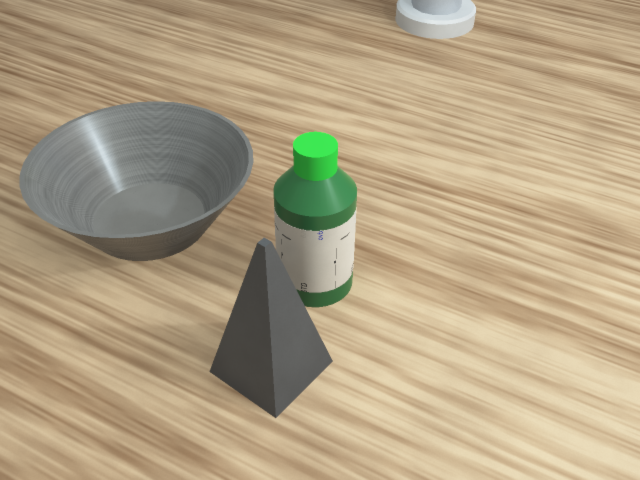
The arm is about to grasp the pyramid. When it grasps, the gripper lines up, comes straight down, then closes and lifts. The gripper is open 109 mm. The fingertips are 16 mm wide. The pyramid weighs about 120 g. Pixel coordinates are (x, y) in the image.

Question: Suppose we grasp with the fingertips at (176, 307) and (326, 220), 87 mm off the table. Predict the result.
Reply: It's held firmly, and lifts cleanly.
